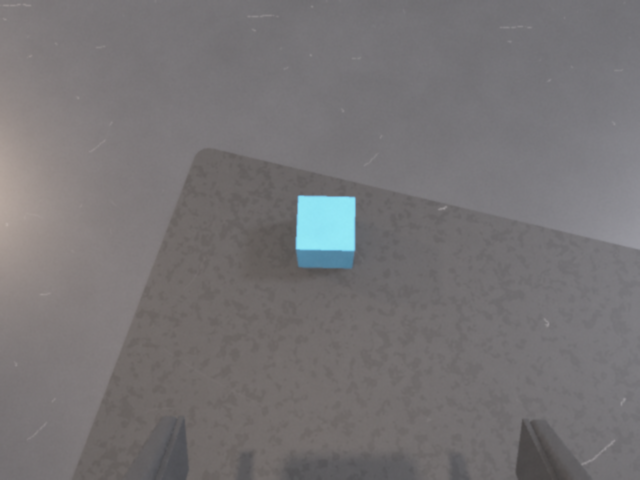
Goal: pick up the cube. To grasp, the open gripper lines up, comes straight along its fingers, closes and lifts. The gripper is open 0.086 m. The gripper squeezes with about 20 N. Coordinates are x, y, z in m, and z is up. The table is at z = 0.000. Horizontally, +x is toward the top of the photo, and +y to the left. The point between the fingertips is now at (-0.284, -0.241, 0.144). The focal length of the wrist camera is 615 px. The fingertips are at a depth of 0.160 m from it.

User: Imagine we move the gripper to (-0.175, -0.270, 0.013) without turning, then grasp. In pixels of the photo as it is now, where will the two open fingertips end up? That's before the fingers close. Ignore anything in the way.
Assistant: (310, 233) and (475, 234)

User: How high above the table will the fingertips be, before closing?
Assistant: 0.013 m

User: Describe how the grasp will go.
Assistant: A finger hits the cube on the way in.

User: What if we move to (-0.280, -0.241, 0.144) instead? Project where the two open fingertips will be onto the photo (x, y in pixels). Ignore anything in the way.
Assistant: (188, 426) and (516, 429)

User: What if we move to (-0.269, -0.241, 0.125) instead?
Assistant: (204, 392) and (493, 394)

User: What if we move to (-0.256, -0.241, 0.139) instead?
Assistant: (198, 340) and (502, 342)

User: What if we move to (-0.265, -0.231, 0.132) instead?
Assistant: (164, 375) and (462, 377)

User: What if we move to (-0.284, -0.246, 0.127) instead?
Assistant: (216, 445) and (518, 447)
